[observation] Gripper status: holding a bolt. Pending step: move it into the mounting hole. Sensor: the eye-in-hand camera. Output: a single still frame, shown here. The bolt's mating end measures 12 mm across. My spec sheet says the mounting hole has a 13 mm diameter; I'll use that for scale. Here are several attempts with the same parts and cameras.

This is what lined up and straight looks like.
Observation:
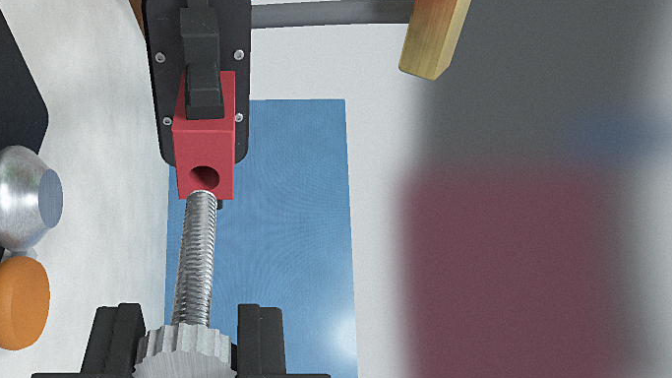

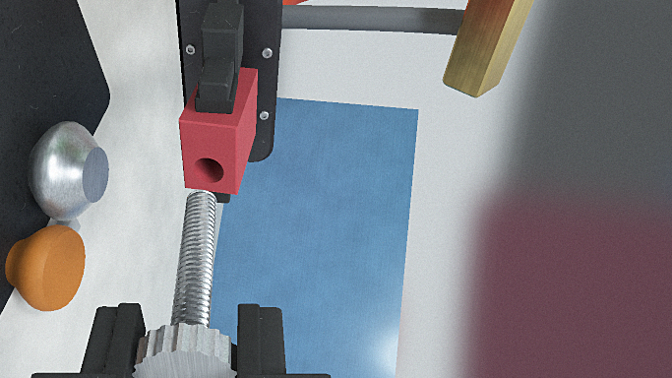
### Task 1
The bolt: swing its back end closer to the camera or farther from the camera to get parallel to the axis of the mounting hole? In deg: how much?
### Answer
4° farther
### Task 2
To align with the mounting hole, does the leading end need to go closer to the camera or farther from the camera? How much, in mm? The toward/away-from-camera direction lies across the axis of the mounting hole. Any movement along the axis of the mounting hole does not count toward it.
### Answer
1.1 mm farther
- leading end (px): (201, 200)
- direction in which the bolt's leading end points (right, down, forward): [0.00, -0.68, 0.73]
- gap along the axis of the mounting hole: 18.9 mm

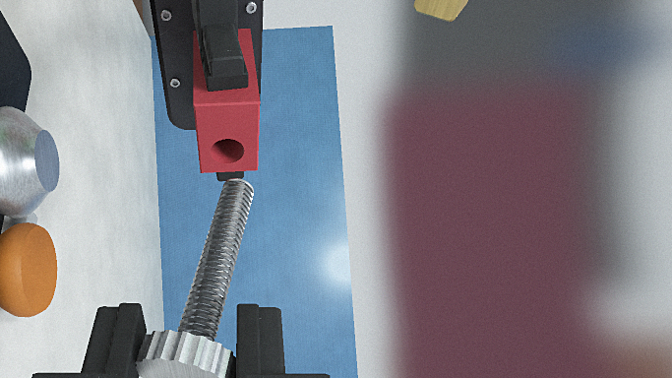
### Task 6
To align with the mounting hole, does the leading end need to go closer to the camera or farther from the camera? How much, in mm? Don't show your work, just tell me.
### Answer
4.7 mm closer
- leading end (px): (238, 188)
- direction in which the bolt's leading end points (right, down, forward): [0.20, -0.76, 0.61]
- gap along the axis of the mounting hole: 14.9 mm

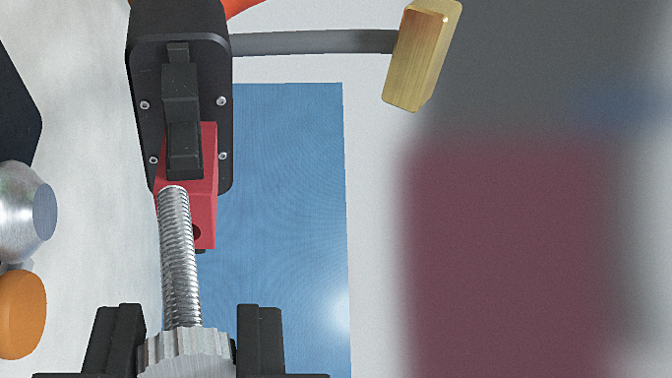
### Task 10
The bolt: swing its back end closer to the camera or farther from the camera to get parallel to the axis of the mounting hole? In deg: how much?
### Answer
2° farther
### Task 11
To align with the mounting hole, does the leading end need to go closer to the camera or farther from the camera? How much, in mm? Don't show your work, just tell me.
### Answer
25.6 mm farther
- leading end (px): (172, 195)
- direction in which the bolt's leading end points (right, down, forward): [-0.16, -0.72, 0.68]
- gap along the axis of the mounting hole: 4.6 mm

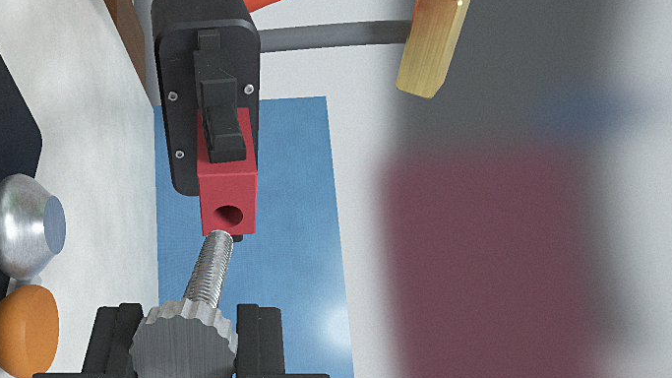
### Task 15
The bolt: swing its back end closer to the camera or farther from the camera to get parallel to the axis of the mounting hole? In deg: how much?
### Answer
22° farther
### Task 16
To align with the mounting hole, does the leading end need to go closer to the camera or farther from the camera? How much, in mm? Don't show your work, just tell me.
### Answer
2.8 mm closer
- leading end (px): (219, 242)
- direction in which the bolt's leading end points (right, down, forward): [0.08, -0.37, 0.92]
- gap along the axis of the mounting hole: 11.6 mm

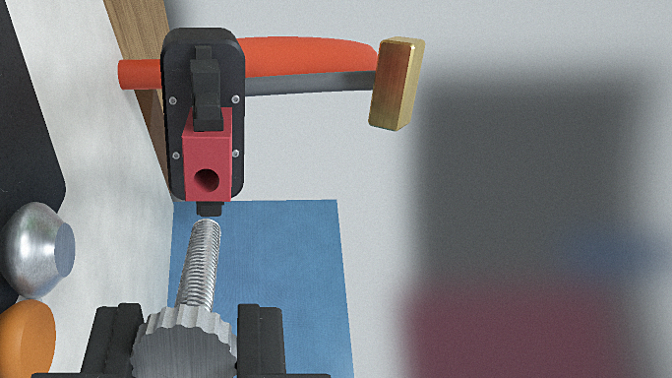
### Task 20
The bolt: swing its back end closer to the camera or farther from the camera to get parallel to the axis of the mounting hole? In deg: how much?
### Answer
1° farther
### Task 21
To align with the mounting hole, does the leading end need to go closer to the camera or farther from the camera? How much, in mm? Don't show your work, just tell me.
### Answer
2.3 mm farther
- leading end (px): (206, 230)
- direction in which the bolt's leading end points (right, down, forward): [0.01, -0.46, 0.89]
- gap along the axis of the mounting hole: 50.4 mm

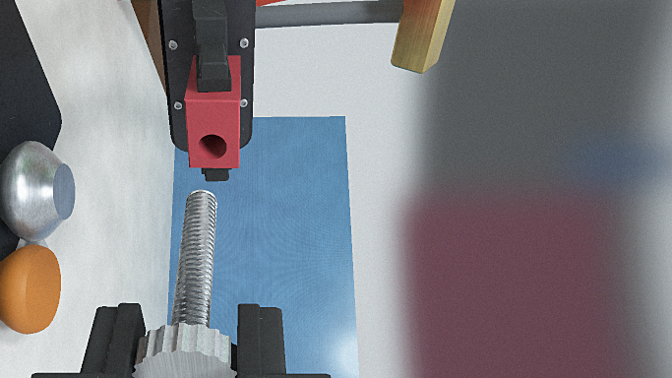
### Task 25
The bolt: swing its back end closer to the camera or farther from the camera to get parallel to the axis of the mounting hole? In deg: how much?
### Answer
3° closer
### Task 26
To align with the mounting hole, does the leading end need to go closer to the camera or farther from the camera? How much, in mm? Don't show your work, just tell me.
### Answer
0.5 mm farther
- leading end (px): (201, 200)
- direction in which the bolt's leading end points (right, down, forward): [0.00, -0.68, 0.73]
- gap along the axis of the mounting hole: 38.9 mm
